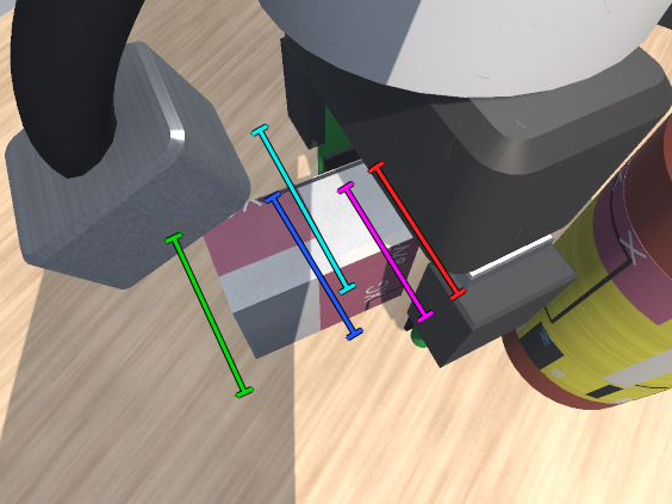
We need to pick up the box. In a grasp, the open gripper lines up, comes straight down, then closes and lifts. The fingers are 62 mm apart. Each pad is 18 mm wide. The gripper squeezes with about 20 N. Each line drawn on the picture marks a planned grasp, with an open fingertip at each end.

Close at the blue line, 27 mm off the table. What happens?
It's held firmly, and lifts cleanly.
